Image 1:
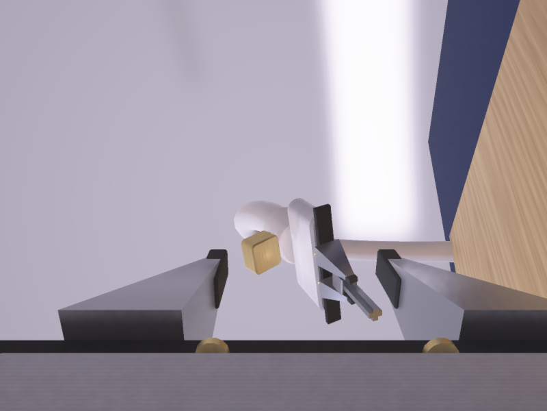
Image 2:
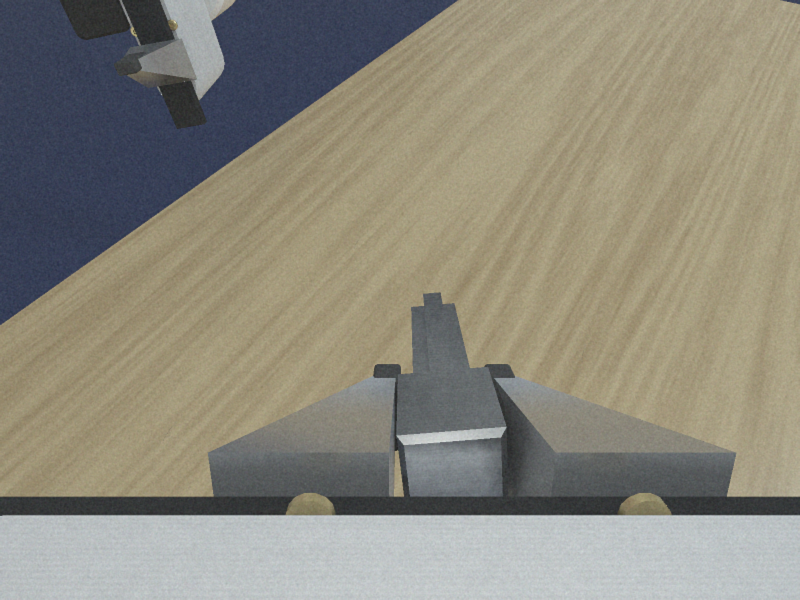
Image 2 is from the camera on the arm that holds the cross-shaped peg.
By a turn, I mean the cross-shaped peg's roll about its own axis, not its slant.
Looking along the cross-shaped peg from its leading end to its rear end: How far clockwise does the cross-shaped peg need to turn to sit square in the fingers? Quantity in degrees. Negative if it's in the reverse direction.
-6
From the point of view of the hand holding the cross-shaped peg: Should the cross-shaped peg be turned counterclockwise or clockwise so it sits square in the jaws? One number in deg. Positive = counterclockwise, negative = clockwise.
-6
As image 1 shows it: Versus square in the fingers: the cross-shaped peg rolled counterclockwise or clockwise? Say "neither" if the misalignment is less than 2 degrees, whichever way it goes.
clockwise
